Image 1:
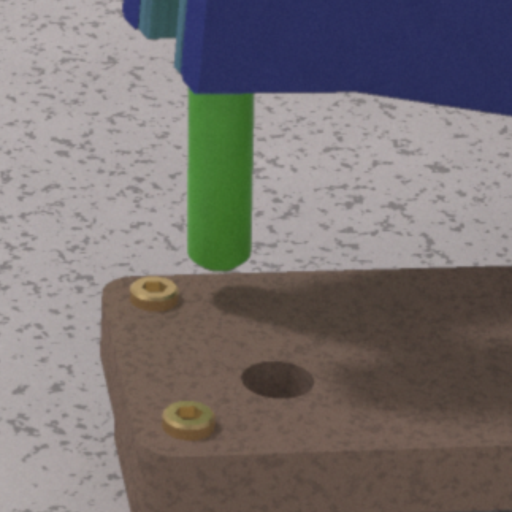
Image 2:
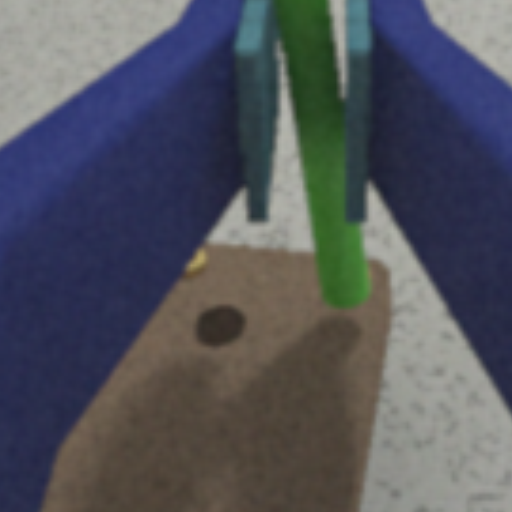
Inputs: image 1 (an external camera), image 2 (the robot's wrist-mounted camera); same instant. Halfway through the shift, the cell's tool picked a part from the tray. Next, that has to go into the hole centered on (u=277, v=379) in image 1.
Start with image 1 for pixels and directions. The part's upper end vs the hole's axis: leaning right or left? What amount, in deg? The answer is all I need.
2° left

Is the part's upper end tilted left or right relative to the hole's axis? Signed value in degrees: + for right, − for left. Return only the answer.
-2
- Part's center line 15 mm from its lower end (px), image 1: (220, 140)
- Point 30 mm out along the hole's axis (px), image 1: (296, 115)
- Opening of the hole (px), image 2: (219, 325)
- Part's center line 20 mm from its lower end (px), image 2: (328, 176)

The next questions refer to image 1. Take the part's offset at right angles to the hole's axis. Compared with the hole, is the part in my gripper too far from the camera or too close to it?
It's too far from the camera.

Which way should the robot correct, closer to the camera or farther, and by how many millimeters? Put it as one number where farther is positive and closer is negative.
-17 mm
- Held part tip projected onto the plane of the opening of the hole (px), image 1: (217, 295)

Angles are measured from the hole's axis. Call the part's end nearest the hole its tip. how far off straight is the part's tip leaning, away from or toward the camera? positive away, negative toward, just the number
+5°

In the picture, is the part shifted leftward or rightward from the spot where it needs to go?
It's shifted leftward.

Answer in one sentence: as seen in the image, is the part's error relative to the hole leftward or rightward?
Its error is leftward.
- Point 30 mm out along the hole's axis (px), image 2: (192, 153)
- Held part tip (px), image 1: (219, 259)
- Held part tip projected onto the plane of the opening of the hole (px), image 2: (348, 320)
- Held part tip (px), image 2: (346, 296)
